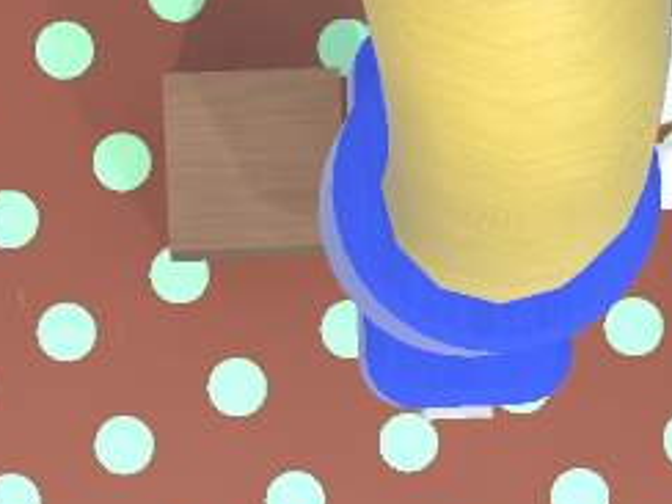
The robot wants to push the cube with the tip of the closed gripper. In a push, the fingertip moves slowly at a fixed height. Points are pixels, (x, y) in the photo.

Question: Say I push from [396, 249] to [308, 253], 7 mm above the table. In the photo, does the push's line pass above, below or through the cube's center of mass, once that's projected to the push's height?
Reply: Below it

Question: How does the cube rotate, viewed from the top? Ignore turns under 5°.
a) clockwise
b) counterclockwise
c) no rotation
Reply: a
